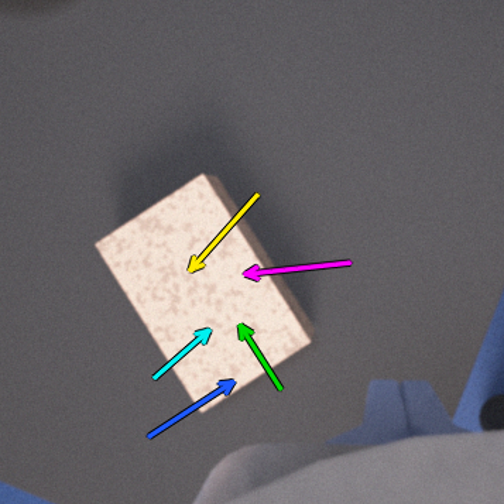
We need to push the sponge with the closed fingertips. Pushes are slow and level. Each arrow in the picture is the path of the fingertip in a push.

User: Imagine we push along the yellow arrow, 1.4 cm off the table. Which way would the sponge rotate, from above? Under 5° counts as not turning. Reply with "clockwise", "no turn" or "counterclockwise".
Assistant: counterclockwise
